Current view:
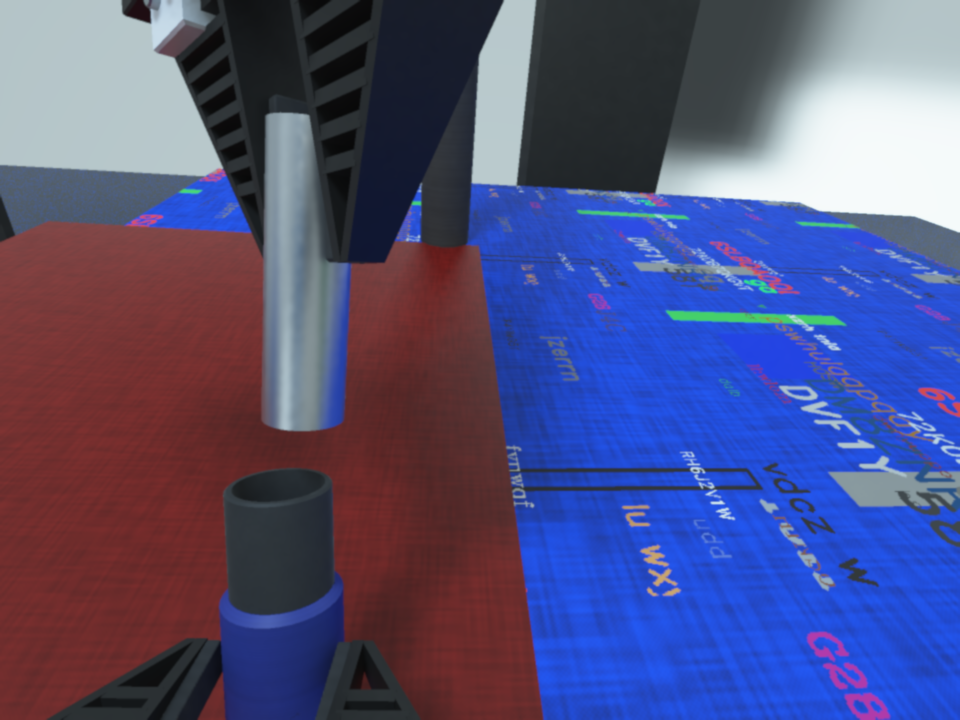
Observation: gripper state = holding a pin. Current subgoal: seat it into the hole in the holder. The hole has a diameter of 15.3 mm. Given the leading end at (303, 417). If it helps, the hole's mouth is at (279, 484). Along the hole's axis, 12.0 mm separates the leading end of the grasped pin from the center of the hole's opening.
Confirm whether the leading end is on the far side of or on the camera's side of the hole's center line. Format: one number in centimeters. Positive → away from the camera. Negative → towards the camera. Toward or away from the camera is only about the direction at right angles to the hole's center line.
-0.18
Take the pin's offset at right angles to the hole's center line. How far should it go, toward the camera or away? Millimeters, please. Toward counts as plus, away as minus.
-1.8 mm
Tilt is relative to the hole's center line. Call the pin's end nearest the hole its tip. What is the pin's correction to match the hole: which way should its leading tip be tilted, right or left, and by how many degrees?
Right, 3 degrees
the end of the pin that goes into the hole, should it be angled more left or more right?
right
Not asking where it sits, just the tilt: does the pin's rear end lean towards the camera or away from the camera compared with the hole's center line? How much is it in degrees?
towards, 5 degrees
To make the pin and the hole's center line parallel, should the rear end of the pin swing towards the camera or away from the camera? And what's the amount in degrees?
away, 5 degrees
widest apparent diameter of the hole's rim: 95 px
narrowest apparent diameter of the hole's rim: 31 px
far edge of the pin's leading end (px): (302, 406)
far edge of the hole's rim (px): (279, 470)
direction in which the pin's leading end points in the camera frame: [-0.09, 0.98, 0.20]
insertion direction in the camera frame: [-0.02, 0.99, 0.14]
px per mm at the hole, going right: 6.2
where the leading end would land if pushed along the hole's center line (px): (305, 485)
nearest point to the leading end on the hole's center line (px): (277, 416)
